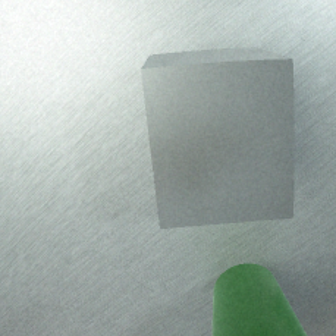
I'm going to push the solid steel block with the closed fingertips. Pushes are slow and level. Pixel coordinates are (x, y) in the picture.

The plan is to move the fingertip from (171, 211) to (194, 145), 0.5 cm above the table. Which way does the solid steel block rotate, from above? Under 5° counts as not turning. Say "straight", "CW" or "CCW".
straight

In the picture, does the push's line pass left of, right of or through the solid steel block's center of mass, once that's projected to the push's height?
Through it
